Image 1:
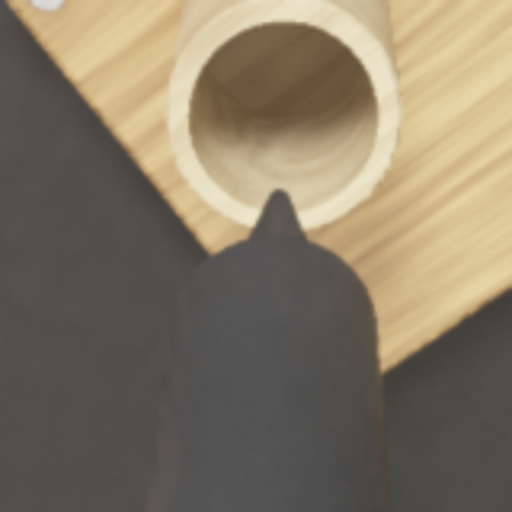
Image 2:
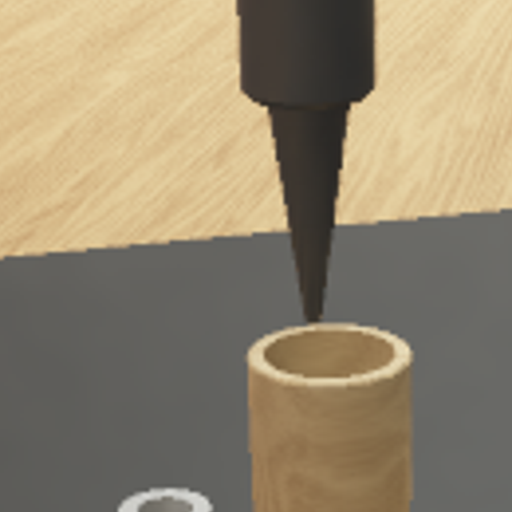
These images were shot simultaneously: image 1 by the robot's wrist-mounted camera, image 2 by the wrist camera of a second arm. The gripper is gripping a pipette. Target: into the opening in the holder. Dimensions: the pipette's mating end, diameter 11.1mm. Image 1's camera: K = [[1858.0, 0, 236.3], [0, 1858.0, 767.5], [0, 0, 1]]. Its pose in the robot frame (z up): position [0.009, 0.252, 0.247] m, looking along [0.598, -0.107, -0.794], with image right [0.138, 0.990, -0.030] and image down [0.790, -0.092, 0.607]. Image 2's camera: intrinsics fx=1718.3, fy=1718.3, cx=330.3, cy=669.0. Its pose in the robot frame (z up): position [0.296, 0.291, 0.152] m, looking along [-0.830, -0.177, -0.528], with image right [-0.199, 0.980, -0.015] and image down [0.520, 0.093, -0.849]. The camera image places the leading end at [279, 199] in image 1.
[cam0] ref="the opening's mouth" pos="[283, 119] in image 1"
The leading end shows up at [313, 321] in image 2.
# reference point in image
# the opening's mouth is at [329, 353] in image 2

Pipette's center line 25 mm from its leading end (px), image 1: [275, 303]
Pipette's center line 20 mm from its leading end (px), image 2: [310, 176]
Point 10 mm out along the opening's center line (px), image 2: [328, 285]
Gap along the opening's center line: 6.7 mm
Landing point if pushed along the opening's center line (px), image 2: [314, 367]
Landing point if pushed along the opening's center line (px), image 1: [279, 175]

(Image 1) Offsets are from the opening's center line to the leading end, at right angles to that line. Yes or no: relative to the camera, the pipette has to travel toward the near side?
Yes

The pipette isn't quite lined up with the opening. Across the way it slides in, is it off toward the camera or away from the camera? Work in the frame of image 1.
away

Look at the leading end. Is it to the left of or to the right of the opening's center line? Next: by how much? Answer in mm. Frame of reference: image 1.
0.2 mm left

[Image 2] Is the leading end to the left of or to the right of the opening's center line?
Left

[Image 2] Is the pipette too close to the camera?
Yes.

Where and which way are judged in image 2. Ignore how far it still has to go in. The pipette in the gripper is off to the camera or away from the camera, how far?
To the camera, 5.2 mm.
